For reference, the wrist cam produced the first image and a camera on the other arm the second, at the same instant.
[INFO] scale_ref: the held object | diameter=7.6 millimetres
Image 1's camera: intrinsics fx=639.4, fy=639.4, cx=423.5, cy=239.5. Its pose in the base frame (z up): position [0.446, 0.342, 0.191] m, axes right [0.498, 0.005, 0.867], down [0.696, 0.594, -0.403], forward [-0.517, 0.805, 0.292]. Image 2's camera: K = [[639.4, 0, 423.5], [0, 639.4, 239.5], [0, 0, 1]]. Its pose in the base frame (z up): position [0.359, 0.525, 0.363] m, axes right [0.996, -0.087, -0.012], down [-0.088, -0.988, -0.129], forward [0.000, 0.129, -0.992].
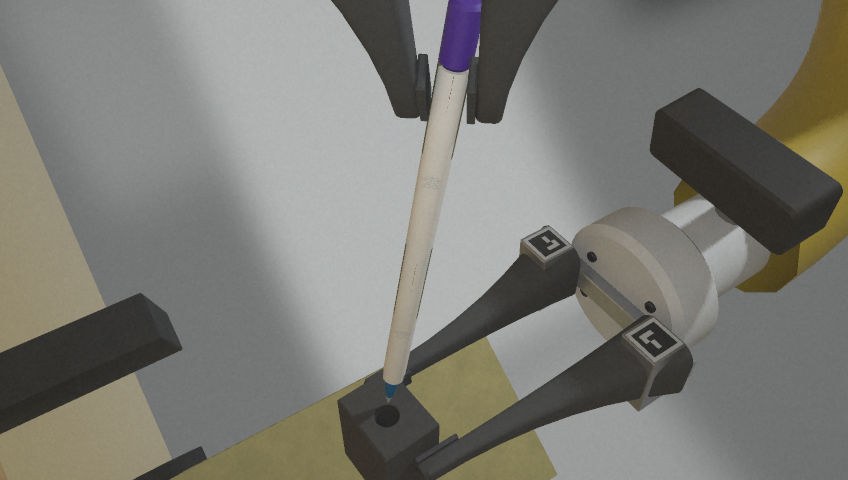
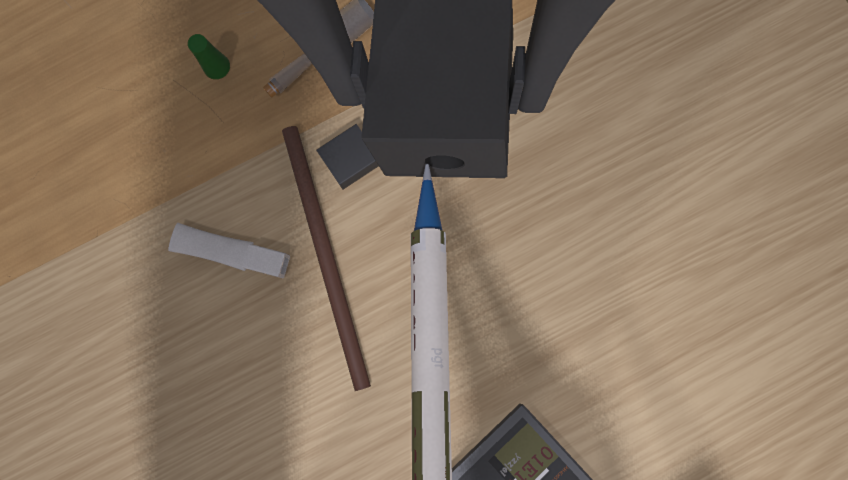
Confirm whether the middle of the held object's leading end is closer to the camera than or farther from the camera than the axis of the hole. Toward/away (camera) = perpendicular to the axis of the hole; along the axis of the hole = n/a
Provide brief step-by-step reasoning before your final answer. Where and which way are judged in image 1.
Image 1: leading end at x=388, y=401, hole at x=386, y=415
Image 2: leading end at x=427, y=164, hole at x=444, y=163
Let g be the gap along the axis, d the offset away from image 1's camera, and s the offset to the right in image 1
s ≈ 0.8 mm
In image 1 it looks 4.7 mm out along the axis: 0.53 g + 0.85 d = 4.7
In image 2 it looks 0.7 mm out along the axis: 0.94 g - 0.14 d - 0.31 s = 0.7
Solving: g = 1.7 mm, d = 4.5 mm
Final answer: Farther

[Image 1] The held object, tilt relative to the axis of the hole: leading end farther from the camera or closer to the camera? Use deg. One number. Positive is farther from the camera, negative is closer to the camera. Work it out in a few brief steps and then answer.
If it were straight, the held object would be seen about 33° from end-on
It's seen about 32° from end-on
Its rear end leans 33 - 32 = 1° closer to the camera, so its leading end points farther from the camera
Final answer: 1

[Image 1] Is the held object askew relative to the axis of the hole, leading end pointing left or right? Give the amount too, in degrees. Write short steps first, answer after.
Leading end at x=388, y=401
50 mm back along its center line: x=405, y=312
If it were straight, that would be at x=382, y=309
The difference has a component of 22.6 px right
At about 3.3 px/mm, that's 22.6 / 3.3 = 6.8 mm
Its rear end leans asin(6.8 / 50) = 8° that way, so its leading end points left
Final answer: 8° left
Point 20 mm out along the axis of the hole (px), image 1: x=384, y=382
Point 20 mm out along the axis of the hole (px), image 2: x=438, y=248
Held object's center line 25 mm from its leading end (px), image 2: x=428, y=272
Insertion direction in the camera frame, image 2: [0.07, -0.97, 0.23]
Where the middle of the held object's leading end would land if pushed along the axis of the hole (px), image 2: x=427, y=157
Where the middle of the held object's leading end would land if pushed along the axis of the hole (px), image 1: x=388, y=404
